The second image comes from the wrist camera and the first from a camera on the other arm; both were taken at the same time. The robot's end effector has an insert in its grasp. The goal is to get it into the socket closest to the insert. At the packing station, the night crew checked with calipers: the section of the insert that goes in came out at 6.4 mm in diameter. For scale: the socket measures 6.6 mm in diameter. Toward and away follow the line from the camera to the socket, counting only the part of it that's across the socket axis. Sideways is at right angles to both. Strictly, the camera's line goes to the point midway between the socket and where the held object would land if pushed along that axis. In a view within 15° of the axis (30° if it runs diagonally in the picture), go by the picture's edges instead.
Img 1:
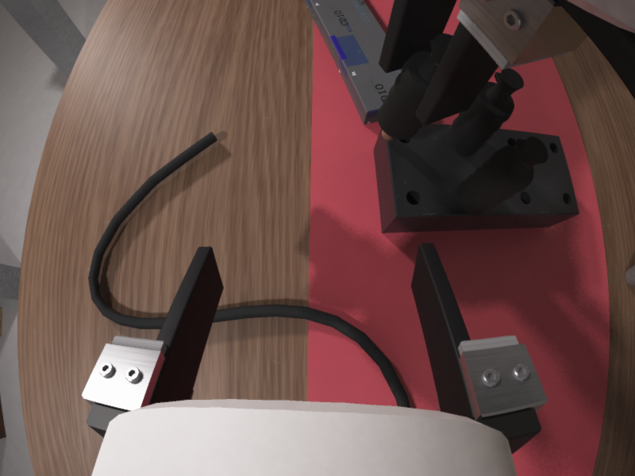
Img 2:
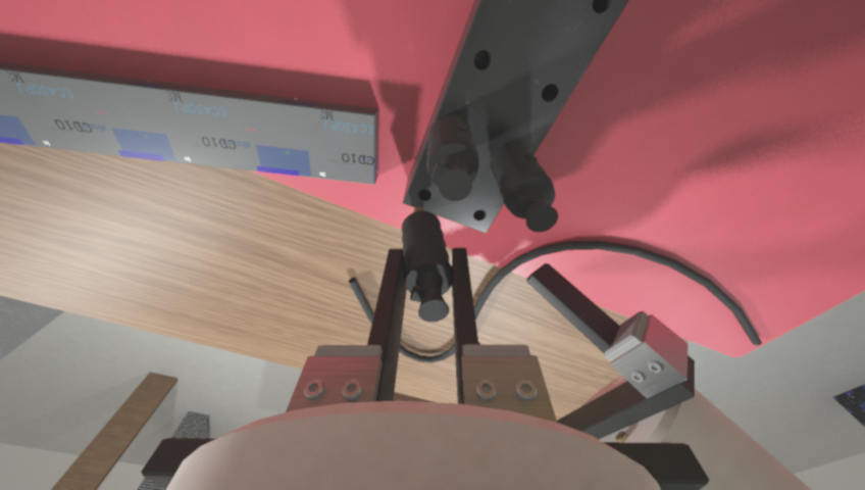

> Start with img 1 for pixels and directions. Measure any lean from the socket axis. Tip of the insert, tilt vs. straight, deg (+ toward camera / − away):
-4°

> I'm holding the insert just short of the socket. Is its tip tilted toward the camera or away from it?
Away from the camera.

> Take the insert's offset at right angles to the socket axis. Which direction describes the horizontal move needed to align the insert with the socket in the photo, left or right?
Right

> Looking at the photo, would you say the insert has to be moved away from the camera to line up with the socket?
Yes

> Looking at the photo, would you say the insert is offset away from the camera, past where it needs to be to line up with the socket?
No

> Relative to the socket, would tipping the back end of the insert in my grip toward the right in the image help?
No
